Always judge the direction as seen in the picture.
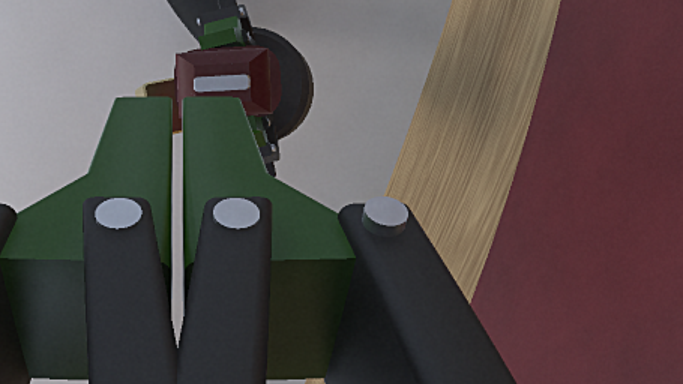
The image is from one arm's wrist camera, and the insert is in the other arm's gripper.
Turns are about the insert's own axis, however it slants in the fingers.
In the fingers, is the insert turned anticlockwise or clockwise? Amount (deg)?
10 degrees clockwise
